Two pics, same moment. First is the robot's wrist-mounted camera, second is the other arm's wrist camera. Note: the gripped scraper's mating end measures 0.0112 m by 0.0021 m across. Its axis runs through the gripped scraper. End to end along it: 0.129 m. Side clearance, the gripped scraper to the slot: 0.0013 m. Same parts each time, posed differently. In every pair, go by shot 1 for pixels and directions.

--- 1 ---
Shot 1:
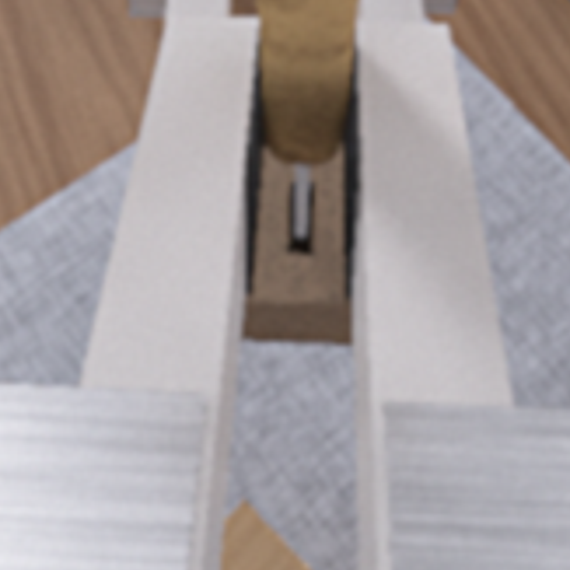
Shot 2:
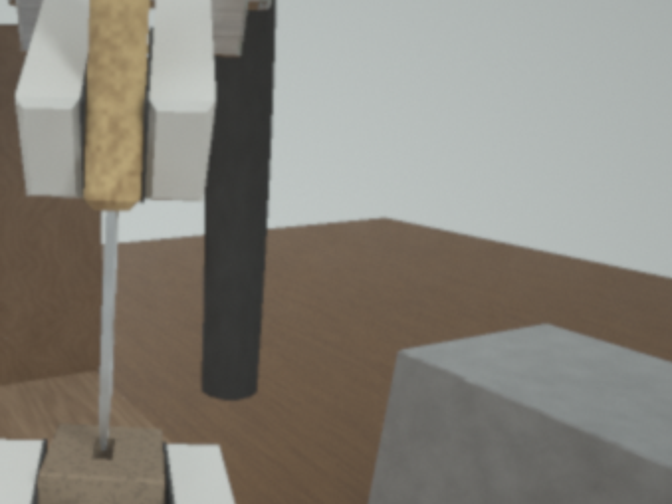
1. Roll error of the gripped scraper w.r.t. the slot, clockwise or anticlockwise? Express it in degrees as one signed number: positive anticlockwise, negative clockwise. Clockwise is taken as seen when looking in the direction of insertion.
0
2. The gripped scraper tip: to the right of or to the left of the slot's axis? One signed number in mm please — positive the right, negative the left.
0
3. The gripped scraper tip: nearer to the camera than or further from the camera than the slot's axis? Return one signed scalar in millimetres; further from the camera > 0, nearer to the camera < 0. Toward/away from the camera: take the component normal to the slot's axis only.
0
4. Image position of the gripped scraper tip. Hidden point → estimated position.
(301, 217)
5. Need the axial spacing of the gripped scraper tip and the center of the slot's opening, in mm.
0 mm

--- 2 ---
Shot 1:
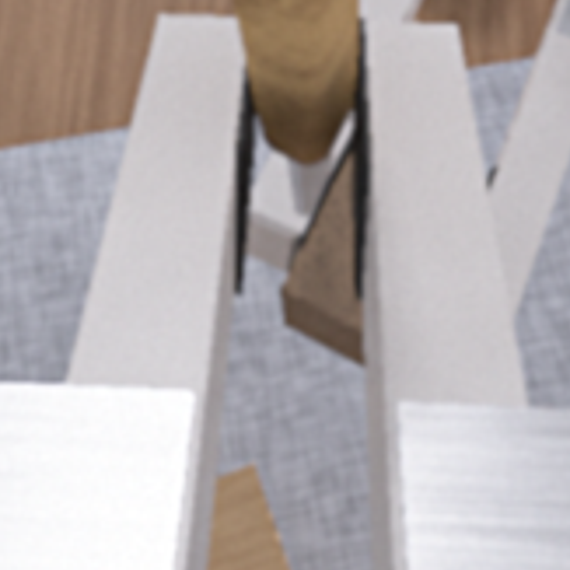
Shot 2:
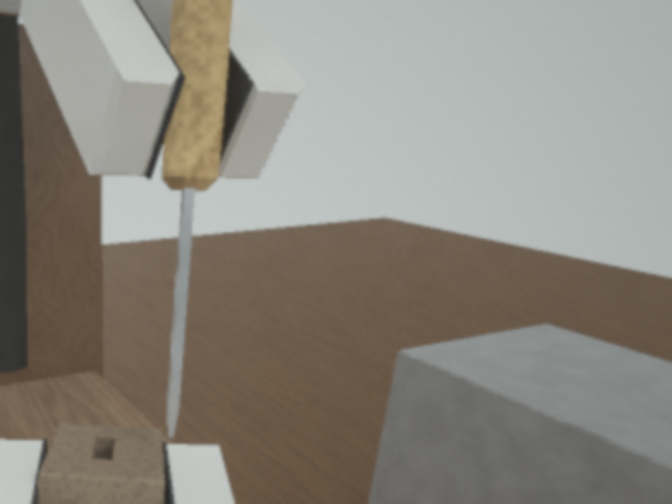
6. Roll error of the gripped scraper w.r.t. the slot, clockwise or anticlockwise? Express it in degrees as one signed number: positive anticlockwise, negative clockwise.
0
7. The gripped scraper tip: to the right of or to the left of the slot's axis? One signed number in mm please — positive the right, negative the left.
-13
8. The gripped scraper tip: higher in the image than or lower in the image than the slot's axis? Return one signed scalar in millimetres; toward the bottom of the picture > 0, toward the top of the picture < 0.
-8
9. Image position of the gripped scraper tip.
(315, 198)
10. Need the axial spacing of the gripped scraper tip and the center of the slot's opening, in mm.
5 mm

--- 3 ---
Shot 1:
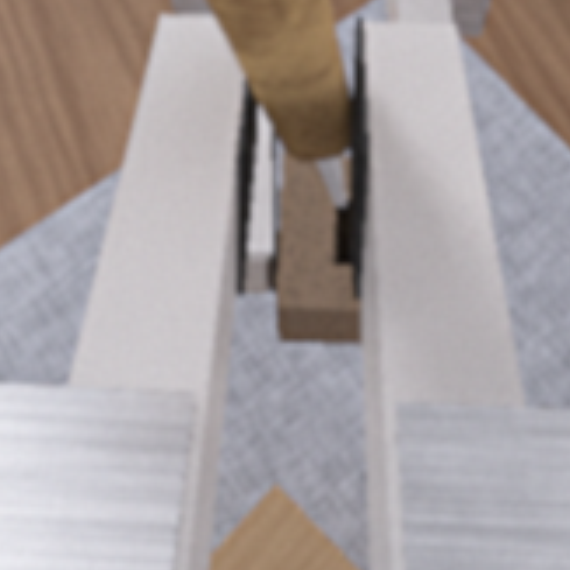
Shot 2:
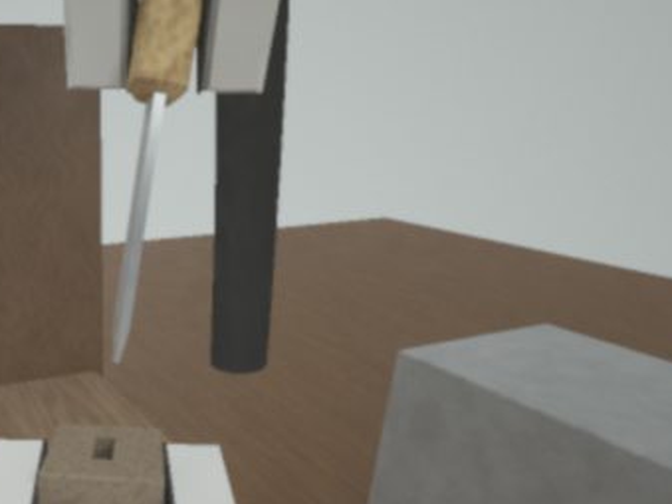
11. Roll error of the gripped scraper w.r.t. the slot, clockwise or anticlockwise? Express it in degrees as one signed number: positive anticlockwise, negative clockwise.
9
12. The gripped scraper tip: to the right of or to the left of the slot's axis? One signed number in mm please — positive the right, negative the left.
-2
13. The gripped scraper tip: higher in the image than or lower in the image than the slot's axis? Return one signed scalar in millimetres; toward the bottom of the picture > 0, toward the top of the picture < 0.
-4
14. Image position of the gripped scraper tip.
(340, 184)
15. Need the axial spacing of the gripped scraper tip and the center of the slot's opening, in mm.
22 mm
